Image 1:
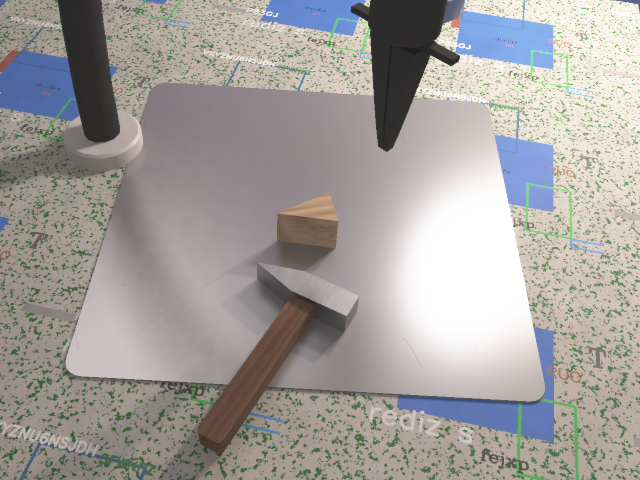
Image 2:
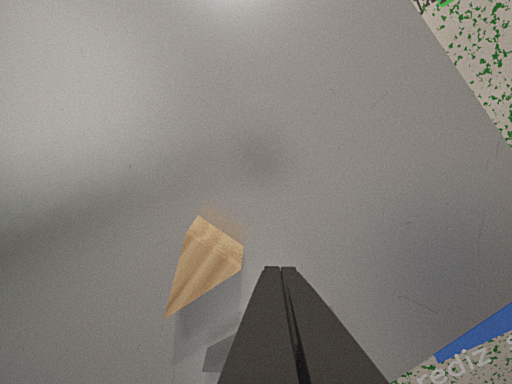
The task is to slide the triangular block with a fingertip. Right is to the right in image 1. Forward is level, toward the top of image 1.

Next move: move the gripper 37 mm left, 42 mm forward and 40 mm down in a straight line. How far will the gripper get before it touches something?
All the way
